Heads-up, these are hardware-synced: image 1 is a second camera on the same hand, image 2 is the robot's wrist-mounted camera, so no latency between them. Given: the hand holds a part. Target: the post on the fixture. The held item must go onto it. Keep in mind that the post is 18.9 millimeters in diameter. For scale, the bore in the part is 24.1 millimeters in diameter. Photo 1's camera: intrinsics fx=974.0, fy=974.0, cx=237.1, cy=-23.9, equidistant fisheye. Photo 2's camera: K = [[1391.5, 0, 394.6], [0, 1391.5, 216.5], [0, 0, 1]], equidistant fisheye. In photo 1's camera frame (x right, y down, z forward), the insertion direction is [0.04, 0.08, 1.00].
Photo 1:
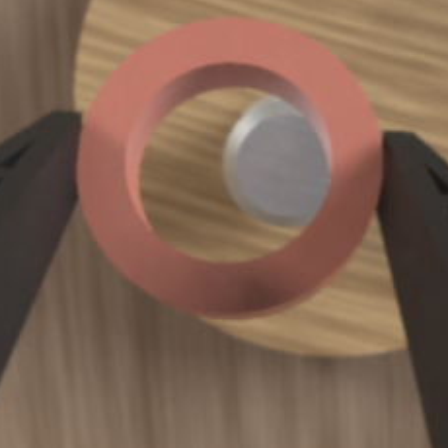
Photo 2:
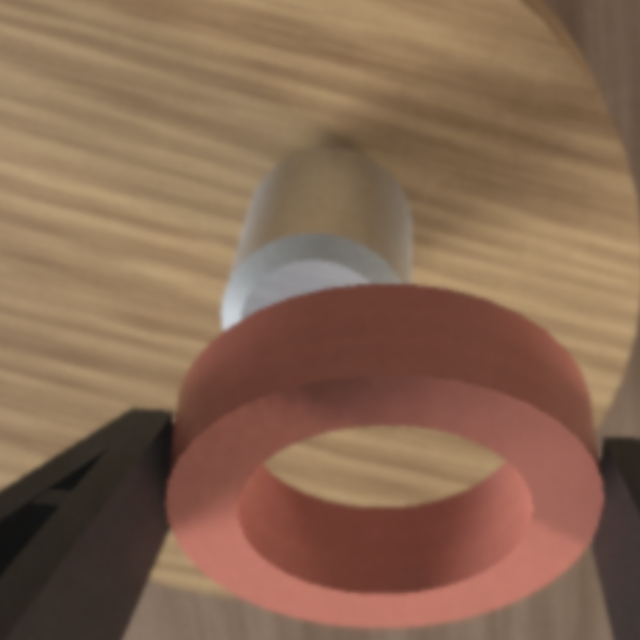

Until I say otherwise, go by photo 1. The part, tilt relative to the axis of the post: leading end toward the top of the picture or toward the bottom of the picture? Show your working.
Leading end at (233,178)
10 mm back along its center line: (227,159)
If it were straight, that would be at (229,189)
The difference has a component of 29.8 px toward the top of the picture
At about 8.57 px/mm, that's 29.8 / 8.57 = 3.5 mm
Its rear end leans asin(3.5 / 10) = 20° that way, so its leading end points toward the bottom of the picture
Answer: down
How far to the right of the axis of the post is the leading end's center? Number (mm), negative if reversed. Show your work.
Leading end at (233,178), post at (288,165)
Gap along the axis ≈ 17.8 mm
Pushed straight on, it lands at (239,163)
Its miss has a component of 48.9 px left
Scale that way ≈ 6.99 px/mm
Offset = 48.9 / 6.99 = 7.0 mm
Answer: -7.0
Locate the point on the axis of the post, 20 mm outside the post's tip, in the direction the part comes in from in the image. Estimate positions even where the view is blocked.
(289,183)
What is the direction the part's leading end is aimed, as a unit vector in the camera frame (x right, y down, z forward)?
[0.06, 0.42, 0.90]
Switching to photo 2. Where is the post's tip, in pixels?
(315,329)
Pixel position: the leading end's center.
(383,426)
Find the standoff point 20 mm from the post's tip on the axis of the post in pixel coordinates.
(300,436)
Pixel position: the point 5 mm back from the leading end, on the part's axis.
(384,472)
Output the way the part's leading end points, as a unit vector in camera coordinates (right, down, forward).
[-0.02, -0.68, 0.74]
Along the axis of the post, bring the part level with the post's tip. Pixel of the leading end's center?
(386,332)
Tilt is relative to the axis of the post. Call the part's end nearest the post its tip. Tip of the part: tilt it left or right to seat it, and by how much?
Right by 3°
